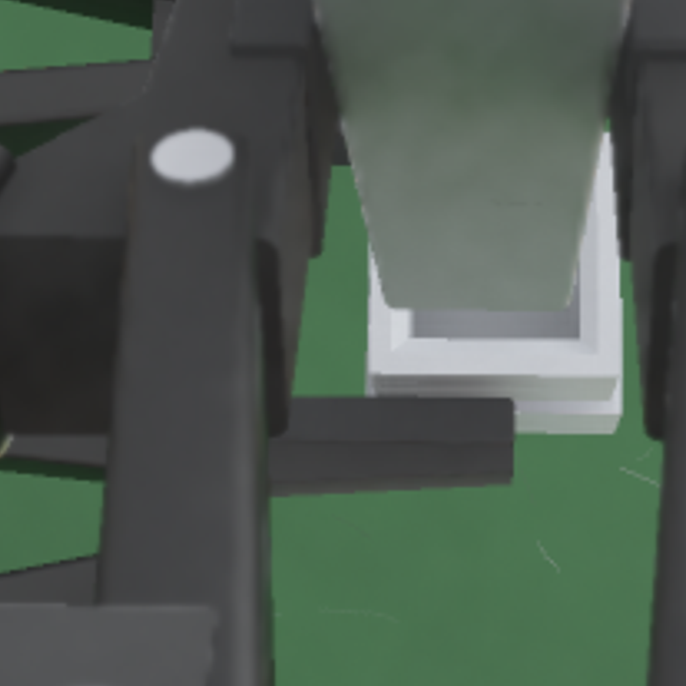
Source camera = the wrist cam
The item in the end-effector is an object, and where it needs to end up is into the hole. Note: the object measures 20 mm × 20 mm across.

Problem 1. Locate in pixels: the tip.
(478, 217)

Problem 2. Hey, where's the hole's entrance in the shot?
(495, 250)

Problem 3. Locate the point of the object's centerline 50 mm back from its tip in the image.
(476, 87)

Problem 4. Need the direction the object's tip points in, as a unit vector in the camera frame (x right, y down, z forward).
[0.00, 0.37, 0.93]

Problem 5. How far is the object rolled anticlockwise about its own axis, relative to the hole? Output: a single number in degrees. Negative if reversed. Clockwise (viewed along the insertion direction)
0

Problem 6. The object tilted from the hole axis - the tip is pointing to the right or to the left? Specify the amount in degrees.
0°

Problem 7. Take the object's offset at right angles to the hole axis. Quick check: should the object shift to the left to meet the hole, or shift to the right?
It should shift to the right.

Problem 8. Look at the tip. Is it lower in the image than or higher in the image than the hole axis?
Lower

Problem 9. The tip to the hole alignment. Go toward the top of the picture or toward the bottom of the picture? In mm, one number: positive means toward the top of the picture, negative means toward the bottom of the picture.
+1.8

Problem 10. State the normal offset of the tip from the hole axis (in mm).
2.7 mm
